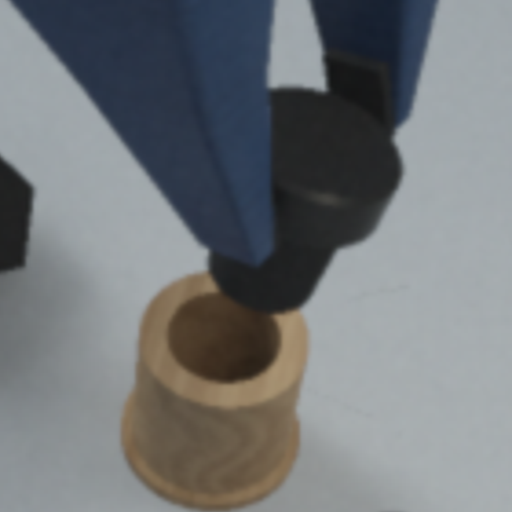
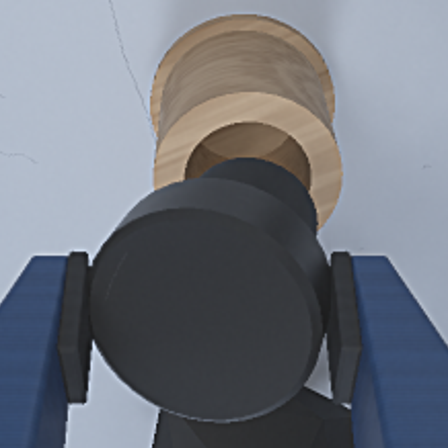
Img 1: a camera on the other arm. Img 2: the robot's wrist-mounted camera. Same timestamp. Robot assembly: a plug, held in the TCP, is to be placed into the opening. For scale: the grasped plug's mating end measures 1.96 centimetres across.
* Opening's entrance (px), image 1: (224, 336)
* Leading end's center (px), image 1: (260, 273)
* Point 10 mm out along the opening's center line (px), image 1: (229, 301)
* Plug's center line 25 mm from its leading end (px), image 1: (312, 157)
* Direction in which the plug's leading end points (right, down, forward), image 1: [-0.22, 0.64, 0.73]
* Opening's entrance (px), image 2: (247, 179)
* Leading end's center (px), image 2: (251, 219)
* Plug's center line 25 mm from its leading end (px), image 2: (205, 309)
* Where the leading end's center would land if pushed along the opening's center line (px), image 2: (246, 152)
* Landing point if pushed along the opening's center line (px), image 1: (247, 350)
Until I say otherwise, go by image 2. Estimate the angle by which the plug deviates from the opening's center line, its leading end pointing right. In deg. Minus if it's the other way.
14
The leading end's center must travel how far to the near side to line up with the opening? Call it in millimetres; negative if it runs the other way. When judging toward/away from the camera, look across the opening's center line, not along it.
-4.8
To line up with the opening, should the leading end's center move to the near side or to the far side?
Far side
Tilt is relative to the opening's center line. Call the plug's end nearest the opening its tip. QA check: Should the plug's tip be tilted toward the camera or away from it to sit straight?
The tip should be tilted 6° toward the camera.
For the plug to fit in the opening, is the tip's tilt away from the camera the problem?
Yes
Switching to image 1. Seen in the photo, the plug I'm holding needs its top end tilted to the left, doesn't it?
Yes
